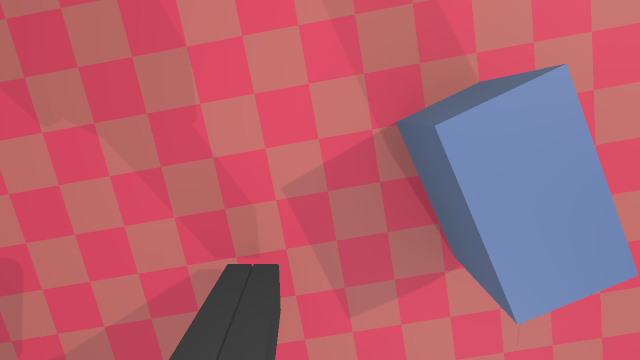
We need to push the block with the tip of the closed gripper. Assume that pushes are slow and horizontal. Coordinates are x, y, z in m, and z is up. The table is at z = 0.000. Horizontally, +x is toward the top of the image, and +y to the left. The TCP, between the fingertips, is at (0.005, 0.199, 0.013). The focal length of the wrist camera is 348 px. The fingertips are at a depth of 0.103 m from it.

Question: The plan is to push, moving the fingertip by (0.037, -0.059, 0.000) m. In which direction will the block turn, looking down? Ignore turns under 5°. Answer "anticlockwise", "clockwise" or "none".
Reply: clockwise
